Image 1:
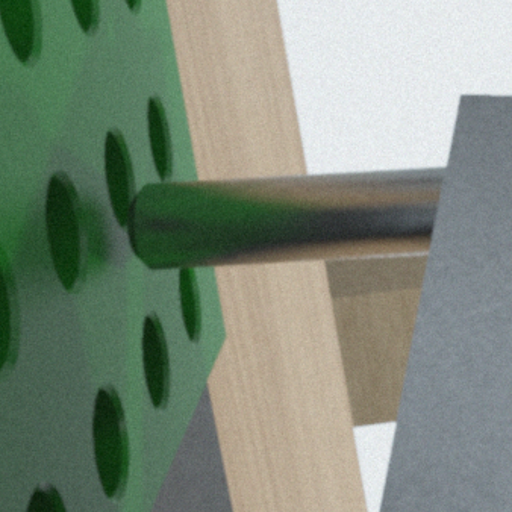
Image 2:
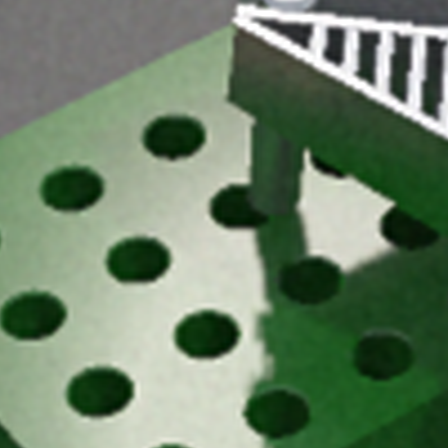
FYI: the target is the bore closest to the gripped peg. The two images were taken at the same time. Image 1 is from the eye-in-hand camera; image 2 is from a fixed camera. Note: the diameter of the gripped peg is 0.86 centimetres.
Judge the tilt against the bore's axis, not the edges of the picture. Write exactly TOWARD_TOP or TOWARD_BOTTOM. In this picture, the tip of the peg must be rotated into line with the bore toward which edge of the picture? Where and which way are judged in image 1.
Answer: TOWARD_BOTTOM

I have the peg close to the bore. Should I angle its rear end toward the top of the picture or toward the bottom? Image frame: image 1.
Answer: Top

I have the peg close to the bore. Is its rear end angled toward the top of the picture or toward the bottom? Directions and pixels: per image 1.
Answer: Bottom

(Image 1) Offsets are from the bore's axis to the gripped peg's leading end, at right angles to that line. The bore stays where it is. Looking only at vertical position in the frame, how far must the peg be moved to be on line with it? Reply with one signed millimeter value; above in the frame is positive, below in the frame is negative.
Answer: +5 mm

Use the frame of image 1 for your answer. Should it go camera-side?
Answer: No.

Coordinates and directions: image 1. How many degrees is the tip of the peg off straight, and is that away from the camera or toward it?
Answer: 6.7°, away from the camera

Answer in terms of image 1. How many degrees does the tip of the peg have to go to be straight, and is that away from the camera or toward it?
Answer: 6.7°, toward the camera
